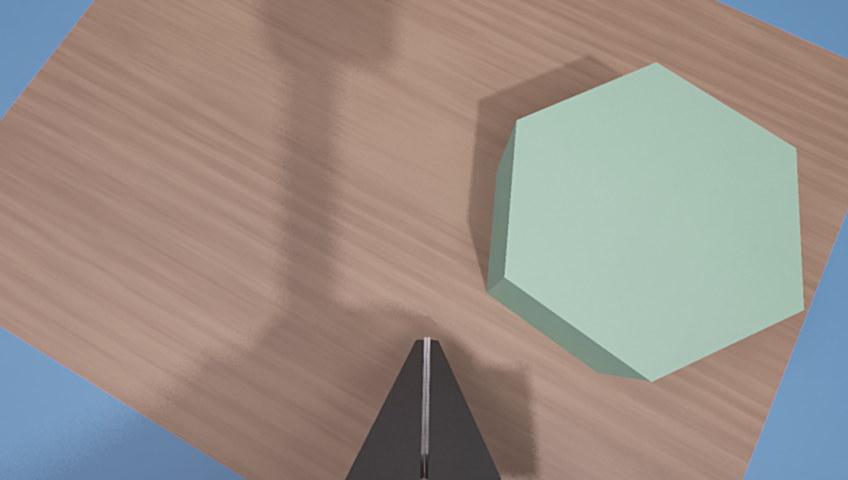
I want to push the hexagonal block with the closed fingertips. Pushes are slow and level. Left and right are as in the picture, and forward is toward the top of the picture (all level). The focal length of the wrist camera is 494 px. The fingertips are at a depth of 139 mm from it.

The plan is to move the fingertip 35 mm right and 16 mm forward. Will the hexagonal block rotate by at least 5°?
No
